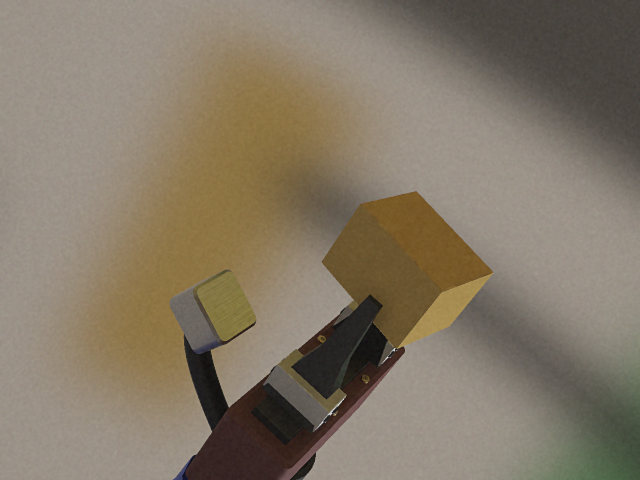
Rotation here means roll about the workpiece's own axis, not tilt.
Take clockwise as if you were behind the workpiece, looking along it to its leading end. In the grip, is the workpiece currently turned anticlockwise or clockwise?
Anticlockwise

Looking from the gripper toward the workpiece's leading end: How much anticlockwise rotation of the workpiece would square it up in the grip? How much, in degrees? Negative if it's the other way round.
-13
